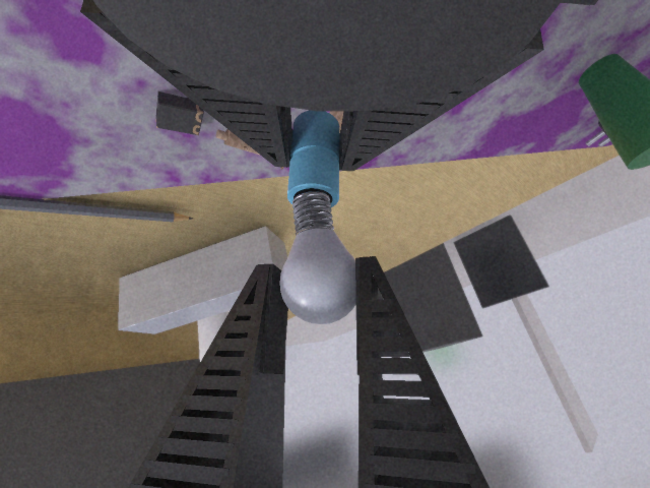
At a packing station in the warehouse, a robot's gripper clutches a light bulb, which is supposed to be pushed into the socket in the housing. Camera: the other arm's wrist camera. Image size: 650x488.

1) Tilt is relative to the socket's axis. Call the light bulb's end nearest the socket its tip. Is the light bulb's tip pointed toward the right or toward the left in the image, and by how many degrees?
Toward the left, 8.9°
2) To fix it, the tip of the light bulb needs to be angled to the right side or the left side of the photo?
It needs to be angled to the right side.
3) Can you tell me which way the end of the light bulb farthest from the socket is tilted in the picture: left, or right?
Right
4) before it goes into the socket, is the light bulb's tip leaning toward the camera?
yes
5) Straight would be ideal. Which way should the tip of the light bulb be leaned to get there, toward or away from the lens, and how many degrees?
Away from the lens, 3.5°
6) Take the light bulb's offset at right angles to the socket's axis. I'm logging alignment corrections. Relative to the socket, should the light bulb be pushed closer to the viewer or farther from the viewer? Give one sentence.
It should be pushed farther from the viewer.
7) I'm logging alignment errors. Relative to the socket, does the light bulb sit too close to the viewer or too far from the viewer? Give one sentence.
It sits too close to the viewer.
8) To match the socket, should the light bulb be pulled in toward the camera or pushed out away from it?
Pushed out
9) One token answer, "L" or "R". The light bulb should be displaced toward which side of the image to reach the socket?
R
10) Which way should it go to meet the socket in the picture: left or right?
Right
